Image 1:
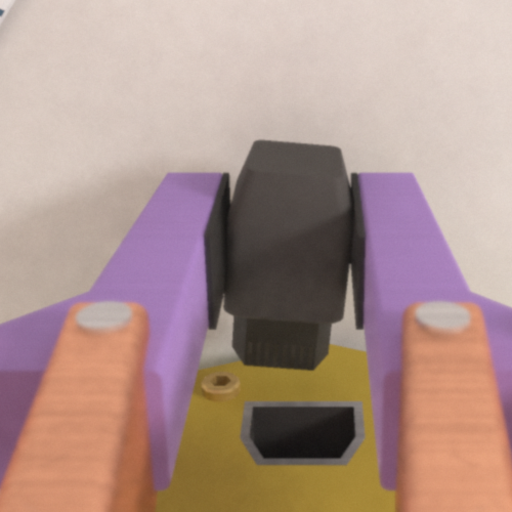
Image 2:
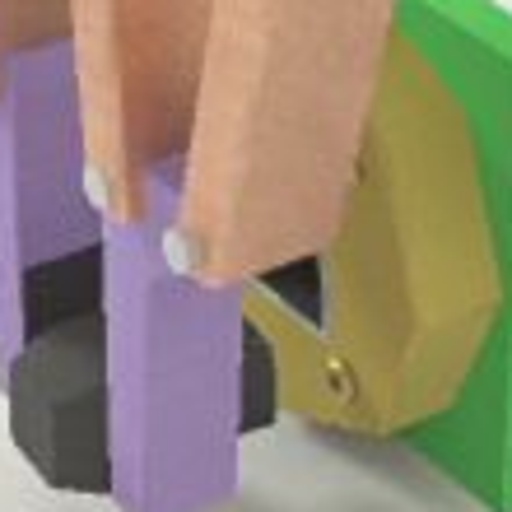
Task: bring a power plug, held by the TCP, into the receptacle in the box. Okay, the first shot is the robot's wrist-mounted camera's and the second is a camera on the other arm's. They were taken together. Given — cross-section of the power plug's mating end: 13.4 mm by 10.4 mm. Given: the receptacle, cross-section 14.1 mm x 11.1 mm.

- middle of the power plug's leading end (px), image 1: (280, 347)
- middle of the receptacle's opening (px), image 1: (302, 431)
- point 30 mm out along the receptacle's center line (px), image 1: (301, 224)
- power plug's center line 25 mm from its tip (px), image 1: (294, 181)
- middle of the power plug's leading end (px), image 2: (250, 358)
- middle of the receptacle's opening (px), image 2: (288, 265)
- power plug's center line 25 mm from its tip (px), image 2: (57, 417)
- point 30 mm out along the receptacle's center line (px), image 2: (69, 348)
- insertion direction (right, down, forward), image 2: [0.79, -0.30, 0.54]
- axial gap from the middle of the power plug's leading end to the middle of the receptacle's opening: 8 mm
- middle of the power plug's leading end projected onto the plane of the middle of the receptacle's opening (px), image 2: (303, 337)
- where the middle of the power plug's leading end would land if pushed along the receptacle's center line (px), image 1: (281, 394)
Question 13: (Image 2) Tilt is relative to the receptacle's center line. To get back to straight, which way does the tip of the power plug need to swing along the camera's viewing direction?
Away from the camera
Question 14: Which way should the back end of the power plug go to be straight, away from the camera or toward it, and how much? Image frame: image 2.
Toward the camera, 3 degrees.
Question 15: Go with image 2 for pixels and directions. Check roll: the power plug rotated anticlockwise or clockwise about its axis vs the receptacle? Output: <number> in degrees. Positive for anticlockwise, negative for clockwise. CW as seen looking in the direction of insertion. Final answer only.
0
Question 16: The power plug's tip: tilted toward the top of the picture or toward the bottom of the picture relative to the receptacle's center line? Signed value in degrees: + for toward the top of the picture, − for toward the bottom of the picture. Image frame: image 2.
-4
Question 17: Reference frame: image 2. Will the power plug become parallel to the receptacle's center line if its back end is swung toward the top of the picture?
no
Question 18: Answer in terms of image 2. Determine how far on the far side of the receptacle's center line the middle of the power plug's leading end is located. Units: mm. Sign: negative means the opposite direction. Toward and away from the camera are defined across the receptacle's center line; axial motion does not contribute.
3
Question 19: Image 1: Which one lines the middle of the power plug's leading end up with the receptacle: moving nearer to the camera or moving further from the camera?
nearer
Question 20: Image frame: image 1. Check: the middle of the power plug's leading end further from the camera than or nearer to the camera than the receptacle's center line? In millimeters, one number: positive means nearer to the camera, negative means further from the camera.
-9
